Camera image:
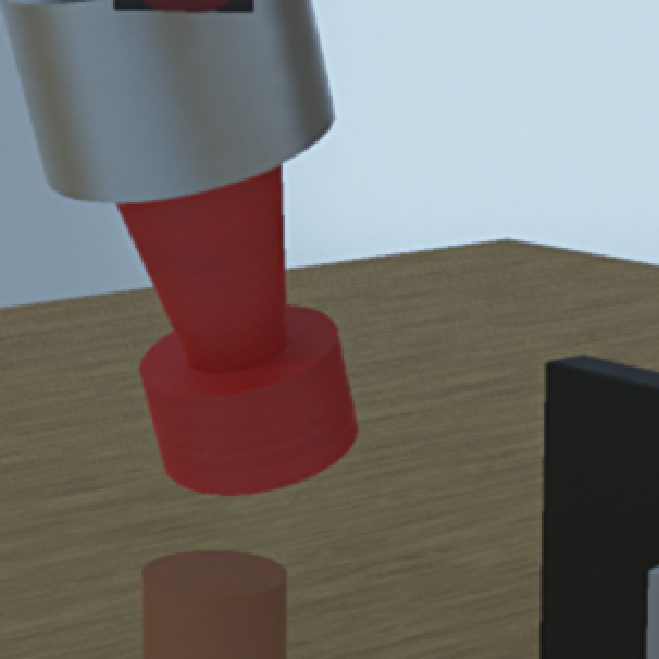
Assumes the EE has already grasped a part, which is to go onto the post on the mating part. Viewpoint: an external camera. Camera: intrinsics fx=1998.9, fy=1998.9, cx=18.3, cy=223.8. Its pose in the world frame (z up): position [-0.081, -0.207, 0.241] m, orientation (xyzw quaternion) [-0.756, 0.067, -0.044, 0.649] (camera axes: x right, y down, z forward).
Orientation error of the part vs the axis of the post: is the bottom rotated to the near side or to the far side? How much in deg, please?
Far side, 12°
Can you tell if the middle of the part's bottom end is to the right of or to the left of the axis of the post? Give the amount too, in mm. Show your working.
Bottom at (260, 445), post at (214, 572)
Gap along the axis ≈ 16.1 mm
Pushed straight on, it lands at (260, 586)
Its miss has a component of 46.6 px right
Scale that way ≈ 8.93 px/mm
Offset = 46.6 / 8.93 = 5.2 mm
So: Right, 5.2 mm
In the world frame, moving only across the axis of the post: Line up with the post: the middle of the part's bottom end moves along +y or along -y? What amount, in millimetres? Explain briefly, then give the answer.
Move right ≈ -5.2 mm, along [0.96, -0.26, 0.00]
Move to the far side ≈ 4.4 mm, along [0.26, 0.96, 0.00]
y: -5.2 × -0.26 + 4.4 × 0.96 = 5.6 mm
So: +y, 5.6 mm
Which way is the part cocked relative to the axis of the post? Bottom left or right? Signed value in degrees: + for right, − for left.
12
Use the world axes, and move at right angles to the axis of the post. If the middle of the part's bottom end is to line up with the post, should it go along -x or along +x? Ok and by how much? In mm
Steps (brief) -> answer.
Move right ≈ -5.2 mm, along [0.96, -0.26, 0.00]
Move to the far side ≈ 4.4 mm, along [0.26, 0.96, 0.00]
x: -5.2 × 0.96 + 4.4 × 0.26 = -3.8 mm
So: -x, 3.8 mm
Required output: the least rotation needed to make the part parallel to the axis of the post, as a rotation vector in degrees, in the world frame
[-9, 15, 0]
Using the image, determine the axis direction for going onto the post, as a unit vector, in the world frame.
[0.00, 0.00, -1.00]
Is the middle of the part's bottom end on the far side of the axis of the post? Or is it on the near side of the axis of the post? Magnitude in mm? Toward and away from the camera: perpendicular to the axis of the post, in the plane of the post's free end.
Near side, 4.4 mm
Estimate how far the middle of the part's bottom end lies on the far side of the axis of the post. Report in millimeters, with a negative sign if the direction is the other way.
-4.4
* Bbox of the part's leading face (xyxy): [163, 398, 358, 496]
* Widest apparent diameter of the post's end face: 145 px
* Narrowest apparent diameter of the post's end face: 47 px
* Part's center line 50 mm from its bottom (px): (159, 16)
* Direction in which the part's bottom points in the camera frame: [0.25, 0.91, 0.33]
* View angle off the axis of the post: 71°
